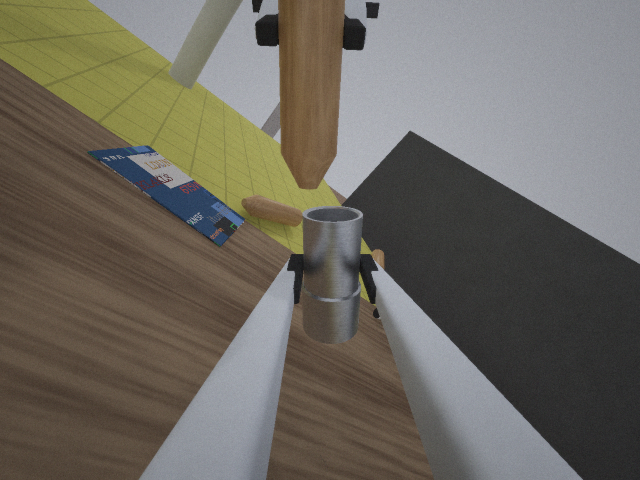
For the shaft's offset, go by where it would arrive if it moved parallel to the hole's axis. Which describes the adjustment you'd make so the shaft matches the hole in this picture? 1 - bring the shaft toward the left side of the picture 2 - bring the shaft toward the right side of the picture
2
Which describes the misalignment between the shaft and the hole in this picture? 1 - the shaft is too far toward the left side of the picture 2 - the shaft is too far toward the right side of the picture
1
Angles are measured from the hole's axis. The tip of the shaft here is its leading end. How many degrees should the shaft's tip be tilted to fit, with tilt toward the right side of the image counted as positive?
2°
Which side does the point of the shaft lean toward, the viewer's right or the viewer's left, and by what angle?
The viewer's left, 2°
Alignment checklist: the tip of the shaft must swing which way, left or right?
right
